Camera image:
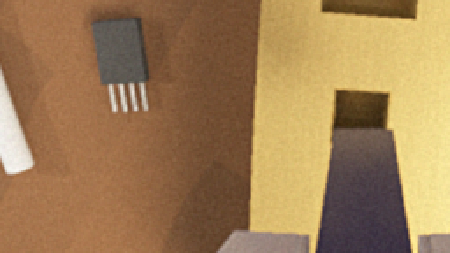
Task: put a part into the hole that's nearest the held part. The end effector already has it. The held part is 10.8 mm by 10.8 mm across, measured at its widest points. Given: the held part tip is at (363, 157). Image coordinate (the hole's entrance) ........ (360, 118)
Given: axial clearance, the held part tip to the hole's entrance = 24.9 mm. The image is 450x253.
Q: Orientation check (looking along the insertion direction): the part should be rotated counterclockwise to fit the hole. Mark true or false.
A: False

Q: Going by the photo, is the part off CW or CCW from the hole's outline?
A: It's off 5° CCW.
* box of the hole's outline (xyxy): [330, 89, 390, 146]
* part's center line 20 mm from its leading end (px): (363, 198)
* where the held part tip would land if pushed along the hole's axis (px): (363, 120)
